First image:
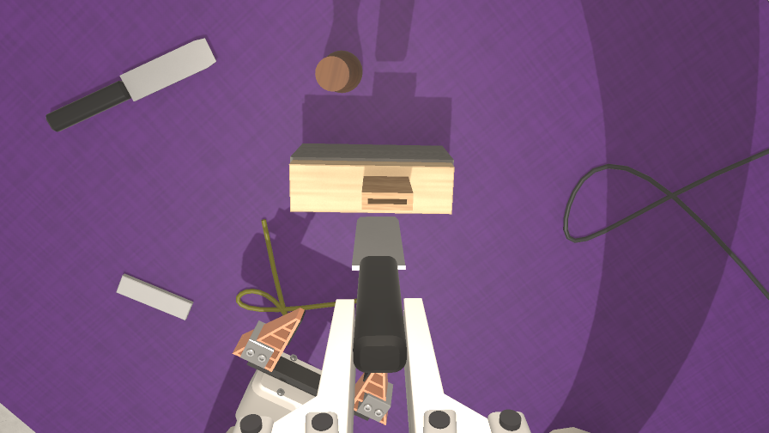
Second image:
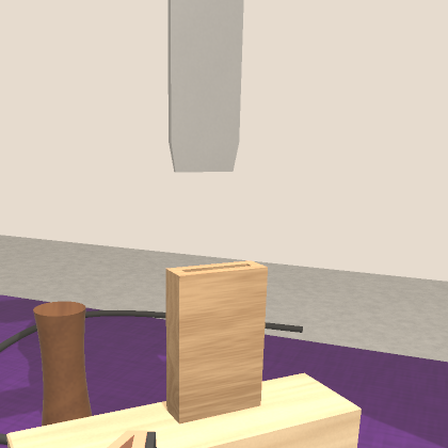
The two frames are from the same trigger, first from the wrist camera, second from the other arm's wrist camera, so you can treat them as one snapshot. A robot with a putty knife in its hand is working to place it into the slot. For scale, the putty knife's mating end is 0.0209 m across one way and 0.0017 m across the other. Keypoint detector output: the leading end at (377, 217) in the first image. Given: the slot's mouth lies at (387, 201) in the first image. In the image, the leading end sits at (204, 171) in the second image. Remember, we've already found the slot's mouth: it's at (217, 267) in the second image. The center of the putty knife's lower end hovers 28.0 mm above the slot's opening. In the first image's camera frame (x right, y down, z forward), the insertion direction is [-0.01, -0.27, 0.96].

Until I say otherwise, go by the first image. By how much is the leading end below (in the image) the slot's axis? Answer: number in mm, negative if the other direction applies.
1
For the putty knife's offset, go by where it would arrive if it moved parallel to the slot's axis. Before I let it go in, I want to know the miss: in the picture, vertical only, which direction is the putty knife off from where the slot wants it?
Down
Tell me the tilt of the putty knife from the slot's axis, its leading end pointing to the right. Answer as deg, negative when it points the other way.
0
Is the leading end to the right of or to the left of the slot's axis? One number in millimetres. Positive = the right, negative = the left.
-6
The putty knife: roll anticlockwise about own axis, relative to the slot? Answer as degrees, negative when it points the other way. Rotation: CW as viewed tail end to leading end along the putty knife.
1
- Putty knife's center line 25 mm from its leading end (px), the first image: (378, 231)
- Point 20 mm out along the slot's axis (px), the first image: (388, 210)
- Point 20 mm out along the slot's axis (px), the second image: (218, 200)
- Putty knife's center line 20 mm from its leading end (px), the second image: (205, 94)
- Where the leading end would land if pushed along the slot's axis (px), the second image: (202, 270)
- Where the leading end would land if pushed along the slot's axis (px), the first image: (377, 203)
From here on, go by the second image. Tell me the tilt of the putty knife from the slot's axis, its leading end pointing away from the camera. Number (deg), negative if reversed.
0
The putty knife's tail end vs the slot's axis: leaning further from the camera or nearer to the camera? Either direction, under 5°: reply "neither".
neither
